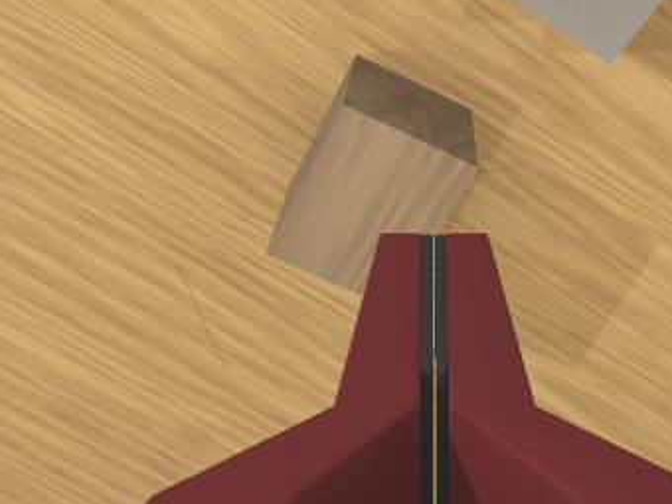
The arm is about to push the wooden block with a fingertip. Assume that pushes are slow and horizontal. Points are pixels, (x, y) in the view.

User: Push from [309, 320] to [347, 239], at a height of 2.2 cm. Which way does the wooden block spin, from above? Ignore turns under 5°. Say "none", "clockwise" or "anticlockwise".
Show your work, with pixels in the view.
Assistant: In the view, it goes mostly up.
The center of mass is at [374, 177]. Projected to the push's height, it's at [373, 189].
The push's line passes through the center of mass.
Pushing up, through the center of mass, slides it with almost no turn.
Answer: none
